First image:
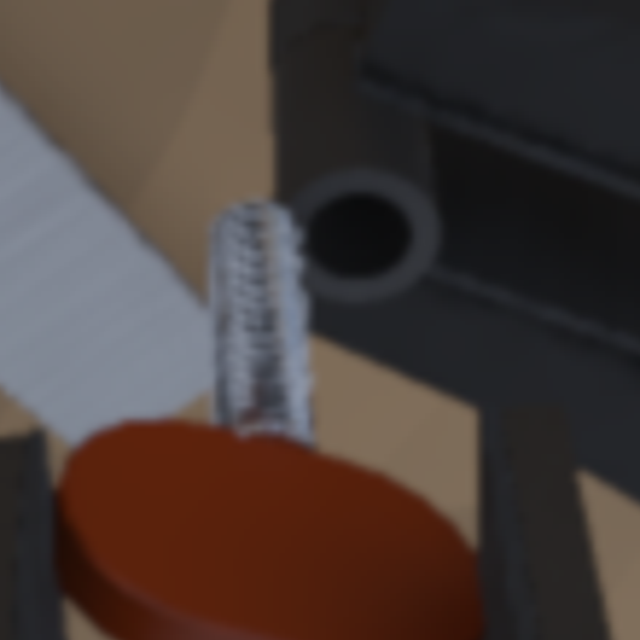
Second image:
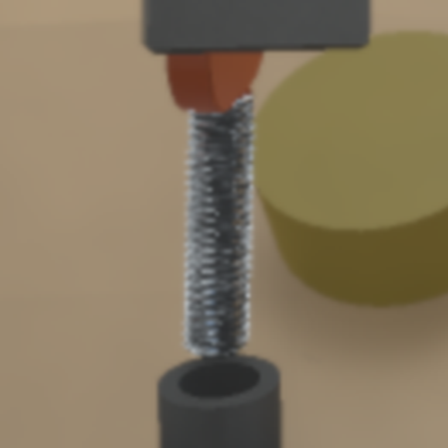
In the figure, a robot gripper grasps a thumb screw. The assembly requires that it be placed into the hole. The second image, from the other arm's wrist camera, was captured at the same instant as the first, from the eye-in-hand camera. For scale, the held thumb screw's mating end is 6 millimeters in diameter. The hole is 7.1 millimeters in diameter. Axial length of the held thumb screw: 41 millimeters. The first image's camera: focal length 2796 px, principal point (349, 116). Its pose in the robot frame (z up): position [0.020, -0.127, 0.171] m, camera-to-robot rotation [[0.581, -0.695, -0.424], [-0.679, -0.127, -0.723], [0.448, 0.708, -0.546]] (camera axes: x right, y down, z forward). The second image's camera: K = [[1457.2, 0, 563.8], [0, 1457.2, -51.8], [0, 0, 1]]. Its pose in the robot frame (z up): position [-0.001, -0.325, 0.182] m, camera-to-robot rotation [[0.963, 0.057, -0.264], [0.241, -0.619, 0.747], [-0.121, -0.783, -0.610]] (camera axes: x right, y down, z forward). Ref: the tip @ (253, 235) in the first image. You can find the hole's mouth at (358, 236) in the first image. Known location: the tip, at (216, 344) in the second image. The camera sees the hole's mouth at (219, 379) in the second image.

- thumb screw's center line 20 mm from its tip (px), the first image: (263, 423)
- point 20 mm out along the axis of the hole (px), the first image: (376, 434)
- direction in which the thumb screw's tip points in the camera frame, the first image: [-0.06, -0.51, 0.86]
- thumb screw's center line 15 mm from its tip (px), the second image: (219, 189)
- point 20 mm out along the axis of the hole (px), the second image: (214, 161)
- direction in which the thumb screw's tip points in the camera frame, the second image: [-0.06, 0.99, 0.15]
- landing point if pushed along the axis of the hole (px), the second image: (216, 347)
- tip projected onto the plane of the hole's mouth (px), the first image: (253, 233)
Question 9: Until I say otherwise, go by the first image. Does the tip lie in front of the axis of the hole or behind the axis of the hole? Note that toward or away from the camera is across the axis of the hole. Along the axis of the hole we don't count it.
in front
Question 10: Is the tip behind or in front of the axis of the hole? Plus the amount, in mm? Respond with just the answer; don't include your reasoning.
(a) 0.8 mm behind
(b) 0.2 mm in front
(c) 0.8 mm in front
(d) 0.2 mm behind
c
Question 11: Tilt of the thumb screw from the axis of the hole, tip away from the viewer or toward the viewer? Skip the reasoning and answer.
away
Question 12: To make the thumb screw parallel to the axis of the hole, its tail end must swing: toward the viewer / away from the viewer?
away
